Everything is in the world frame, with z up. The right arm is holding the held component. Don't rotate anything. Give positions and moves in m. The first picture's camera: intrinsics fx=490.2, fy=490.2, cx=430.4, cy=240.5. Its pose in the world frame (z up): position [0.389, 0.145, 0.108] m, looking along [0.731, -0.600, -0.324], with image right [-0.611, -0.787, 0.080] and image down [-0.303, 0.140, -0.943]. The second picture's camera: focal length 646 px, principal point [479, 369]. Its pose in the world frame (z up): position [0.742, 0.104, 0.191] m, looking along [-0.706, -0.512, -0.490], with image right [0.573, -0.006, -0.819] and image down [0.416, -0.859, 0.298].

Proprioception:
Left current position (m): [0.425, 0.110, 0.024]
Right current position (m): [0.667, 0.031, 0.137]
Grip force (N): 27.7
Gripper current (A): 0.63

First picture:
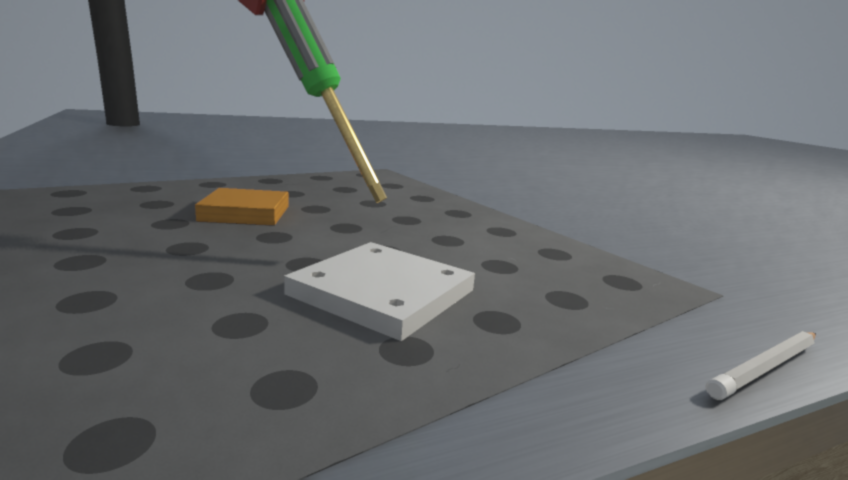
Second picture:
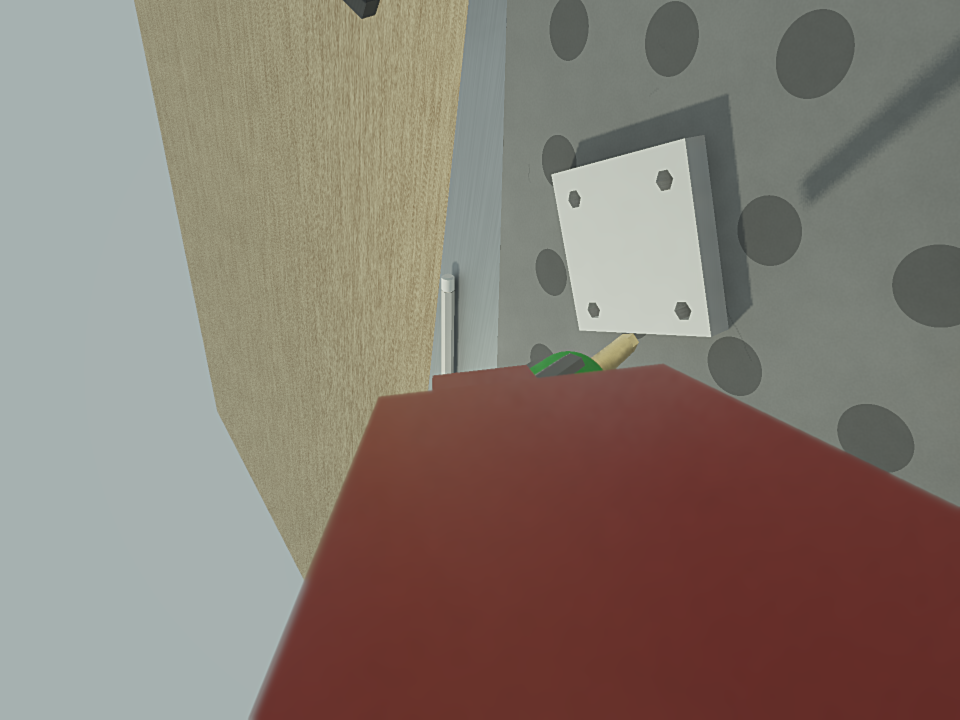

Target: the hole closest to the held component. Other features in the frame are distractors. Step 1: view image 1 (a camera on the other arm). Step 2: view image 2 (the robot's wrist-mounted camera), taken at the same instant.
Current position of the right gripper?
[0.667, 0.031, 0.137]

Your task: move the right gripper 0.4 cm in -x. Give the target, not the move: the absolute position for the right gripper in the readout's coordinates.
[0.663, 0.031, 0.137]
